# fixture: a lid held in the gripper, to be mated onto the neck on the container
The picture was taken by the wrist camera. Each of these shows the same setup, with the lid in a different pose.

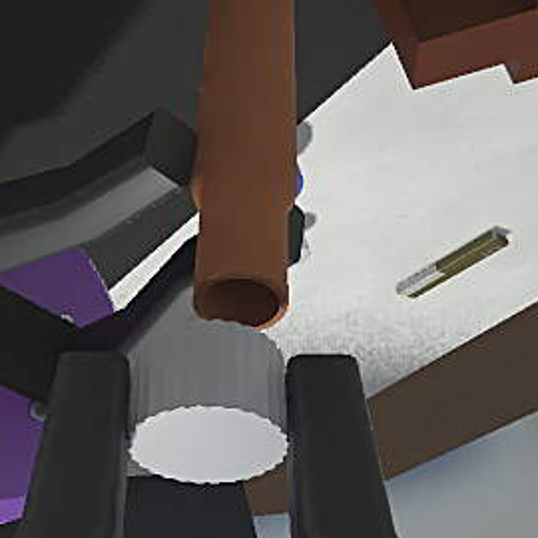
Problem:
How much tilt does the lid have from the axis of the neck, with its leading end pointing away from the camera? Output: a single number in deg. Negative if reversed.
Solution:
-2
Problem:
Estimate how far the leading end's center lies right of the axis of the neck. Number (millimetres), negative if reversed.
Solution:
-3.9
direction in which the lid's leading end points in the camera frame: [0.02, -0.79, 0.61]

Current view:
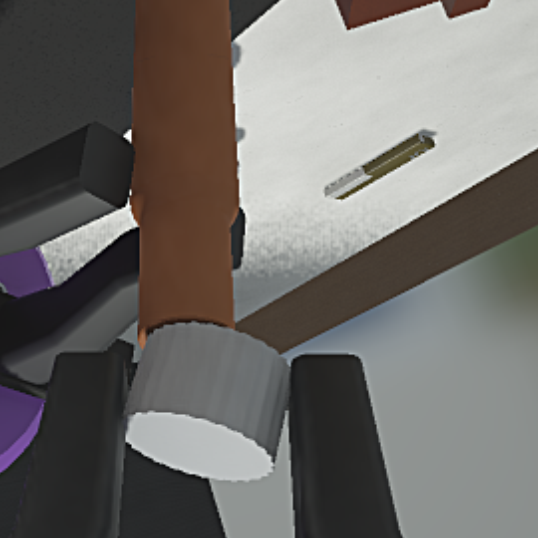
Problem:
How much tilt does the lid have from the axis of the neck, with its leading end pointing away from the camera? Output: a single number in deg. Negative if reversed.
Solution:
0
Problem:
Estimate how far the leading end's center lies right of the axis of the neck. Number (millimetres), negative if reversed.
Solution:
4.3
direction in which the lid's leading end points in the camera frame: [0.25, -0.84, 0.49]

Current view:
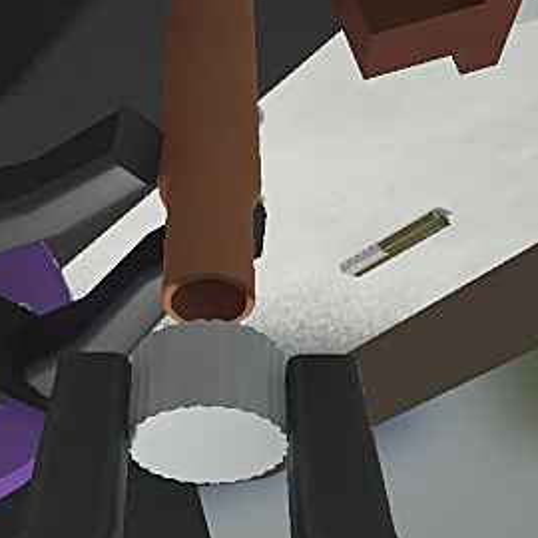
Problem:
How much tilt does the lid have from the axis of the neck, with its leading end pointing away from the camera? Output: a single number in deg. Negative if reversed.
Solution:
0
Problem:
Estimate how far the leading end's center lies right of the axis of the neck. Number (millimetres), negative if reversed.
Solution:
0.0
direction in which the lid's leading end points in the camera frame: [0.02, -0.79, 0.61]

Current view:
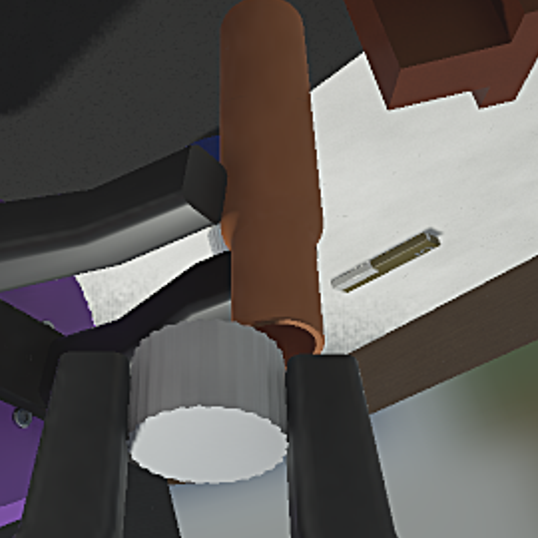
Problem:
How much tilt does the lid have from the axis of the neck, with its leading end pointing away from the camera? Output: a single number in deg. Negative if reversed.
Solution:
0
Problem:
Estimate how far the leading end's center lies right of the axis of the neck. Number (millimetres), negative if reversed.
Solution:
-9.7
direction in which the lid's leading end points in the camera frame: [0.02, -0.79, 0.61]

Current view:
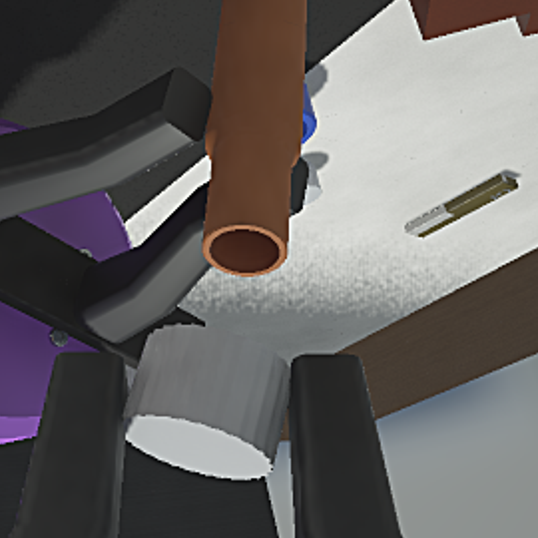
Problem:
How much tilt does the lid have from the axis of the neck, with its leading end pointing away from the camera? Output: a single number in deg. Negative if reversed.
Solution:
-7
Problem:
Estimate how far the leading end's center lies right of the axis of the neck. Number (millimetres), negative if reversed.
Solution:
-2.2
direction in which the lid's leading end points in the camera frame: [0.27, -0.86, 0.44]

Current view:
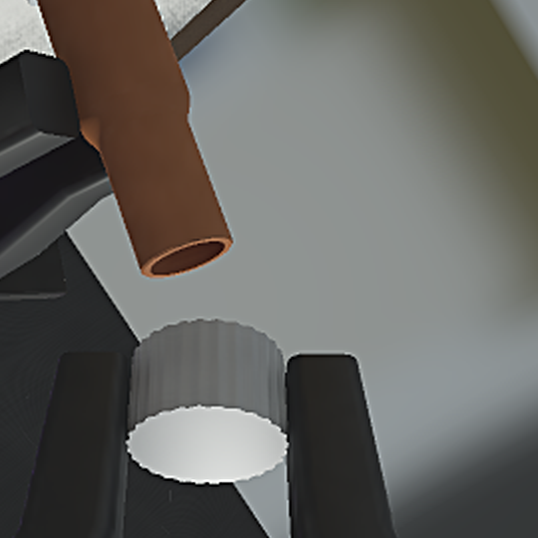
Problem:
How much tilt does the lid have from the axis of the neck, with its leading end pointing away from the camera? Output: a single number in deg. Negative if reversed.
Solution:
26
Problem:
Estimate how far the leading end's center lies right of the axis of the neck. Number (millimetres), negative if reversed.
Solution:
-2.2
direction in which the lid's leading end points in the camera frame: [0.02, -0.79, 0.61]

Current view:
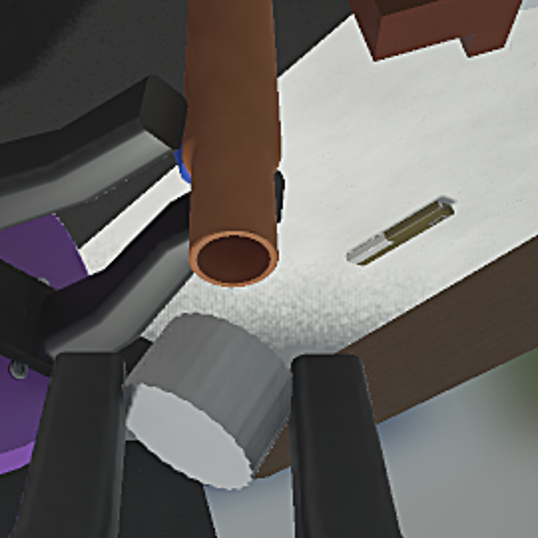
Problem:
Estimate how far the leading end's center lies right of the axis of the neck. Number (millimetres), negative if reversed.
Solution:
-0.6
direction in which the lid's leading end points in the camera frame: [0.52, -0.69, 0.51]

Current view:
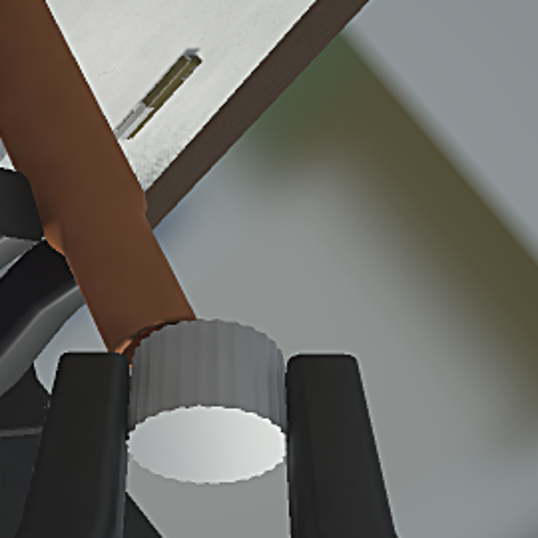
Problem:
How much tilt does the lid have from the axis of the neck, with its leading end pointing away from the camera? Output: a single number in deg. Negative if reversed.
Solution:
17
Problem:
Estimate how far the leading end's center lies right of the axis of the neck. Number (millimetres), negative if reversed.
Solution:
5.1
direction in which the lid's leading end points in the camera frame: [0.02, -0.79, 0.61]
